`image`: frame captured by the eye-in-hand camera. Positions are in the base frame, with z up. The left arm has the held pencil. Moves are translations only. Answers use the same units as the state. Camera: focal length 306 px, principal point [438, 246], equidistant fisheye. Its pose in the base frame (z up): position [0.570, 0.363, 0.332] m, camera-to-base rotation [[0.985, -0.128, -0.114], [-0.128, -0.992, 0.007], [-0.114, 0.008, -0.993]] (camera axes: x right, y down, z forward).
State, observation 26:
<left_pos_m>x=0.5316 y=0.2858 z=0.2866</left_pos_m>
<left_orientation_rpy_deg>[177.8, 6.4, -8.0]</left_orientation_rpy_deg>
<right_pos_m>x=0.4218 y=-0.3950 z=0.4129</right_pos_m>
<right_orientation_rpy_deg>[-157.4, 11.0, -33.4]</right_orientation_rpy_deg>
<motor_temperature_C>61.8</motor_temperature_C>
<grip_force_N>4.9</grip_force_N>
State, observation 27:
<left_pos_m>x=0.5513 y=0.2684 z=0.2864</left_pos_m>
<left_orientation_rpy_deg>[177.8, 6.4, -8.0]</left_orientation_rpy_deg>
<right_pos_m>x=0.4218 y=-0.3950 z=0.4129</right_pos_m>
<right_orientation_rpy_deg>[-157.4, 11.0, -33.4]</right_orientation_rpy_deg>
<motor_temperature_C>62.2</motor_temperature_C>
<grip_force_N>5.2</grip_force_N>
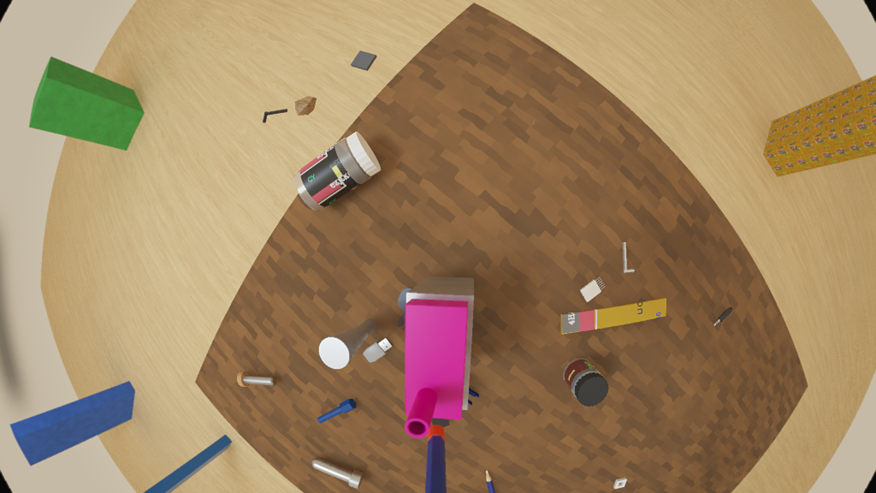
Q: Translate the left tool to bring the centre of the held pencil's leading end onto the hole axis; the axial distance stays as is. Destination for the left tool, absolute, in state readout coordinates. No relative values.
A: x=0.5374 y=0.2618 z=0.2864
